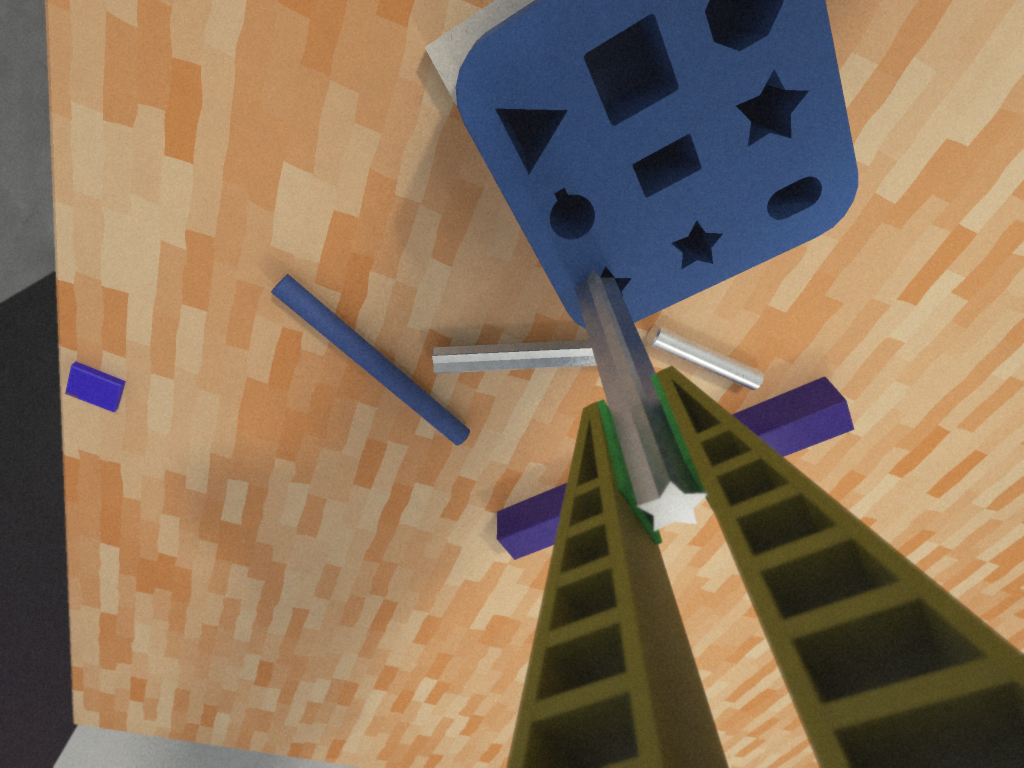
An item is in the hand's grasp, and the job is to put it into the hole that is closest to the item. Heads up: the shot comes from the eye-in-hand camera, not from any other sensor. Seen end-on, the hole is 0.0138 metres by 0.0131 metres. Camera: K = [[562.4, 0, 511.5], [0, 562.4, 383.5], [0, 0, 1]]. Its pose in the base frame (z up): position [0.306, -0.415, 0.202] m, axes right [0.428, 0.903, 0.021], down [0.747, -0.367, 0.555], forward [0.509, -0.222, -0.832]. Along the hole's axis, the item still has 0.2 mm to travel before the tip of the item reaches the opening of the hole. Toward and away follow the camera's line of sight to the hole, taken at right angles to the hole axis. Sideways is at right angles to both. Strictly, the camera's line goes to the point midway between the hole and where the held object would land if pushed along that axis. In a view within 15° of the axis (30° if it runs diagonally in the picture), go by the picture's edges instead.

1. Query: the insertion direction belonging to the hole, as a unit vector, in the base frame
[0.00, 0.00, -1.00]
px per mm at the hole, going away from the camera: 3.2

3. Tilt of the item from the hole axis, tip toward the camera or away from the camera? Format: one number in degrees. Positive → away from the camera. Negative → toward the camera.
0

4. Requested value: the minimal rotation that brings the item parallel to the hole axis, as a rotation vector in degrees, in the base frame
[0, 0, 0]
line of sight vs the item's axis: 26°
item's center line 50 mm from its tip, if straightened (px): (630,388)
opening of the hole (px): (607,290)
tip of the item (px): (595,287)
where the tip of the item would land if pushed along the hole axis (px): (594,287)

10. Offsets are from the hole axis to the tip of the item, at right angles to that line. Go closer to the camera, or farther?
Farther.

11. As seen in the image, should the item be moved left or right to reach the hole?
Right

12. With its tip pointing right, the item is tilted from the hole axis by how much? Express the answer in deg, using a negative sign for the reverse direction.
0
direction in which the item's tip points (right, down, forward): [-0.03, -0.56, 0.83]
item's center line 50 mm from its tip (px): (631,389)
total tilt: 0°
